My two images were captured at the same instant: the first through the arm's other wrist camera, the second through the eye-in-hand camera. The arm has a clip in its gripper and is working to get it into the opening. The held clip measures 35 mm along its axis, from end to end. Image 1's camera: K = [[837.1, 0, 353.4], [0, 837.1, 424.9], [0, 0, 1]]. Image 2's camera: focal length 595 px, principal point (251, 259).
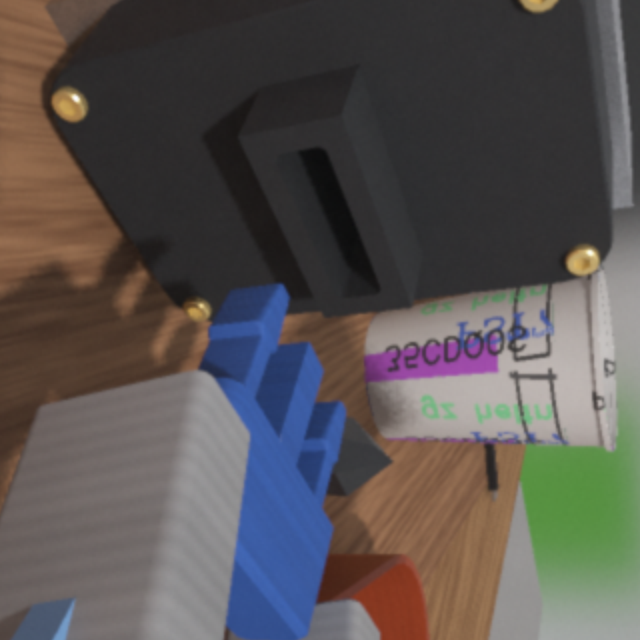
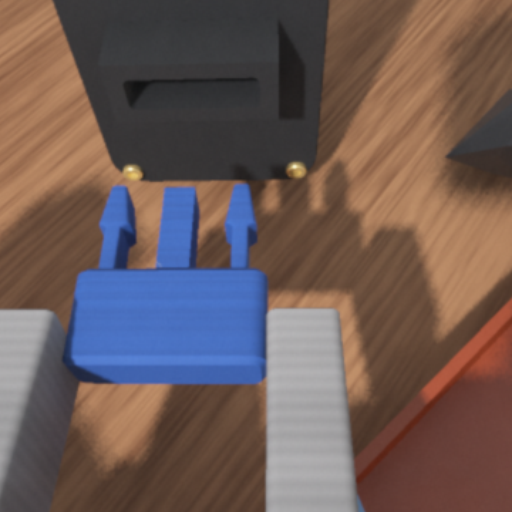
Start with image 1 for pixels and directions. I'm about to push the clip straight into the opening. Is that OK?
Yes. It's lined up and straight, so slide it straight in.

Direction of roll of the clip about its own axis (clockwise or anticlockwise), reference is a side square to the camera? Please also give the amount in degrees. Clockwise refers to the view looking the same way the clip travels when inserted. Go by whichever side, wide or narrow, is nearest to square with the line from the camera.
anticlockwise, 34°

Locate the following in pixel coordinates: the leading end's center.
(291, 355)

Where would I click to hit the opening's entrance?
(331, 229)

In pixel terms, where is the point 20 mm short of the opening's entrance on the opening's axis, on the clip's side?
(303, 318)

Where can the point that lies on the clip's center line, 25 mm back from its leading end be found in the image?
(242, 508)

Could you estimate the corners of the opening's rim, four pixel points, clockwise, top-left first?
(272, 155), (324, 145), (383, 293), (337, 299)

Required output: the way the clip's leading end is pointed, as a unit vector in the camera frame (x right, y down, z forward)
[0.19, -0.77, 0.60]

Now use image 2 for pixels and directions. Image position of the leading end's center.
(183, 197)

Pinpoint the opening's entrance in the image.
(192, 94)

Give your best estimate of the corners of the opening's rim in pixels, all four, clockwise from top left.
(121, 80), (259, 77), (260, 107), (130, 109)

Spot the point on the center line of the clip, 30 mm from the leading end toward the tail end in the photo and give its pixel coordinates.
(169, 346)

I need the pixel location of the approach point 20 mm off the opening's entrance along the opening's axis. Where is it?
(186, 167)

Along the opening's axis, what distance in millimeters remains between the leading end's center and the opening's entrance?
27.5 mm

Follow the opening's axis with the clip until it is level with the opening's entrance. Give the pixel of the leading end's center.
(192, 94)

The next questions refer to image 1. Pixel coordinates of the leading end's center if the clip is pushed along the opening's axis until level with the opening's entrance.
(331, 228)
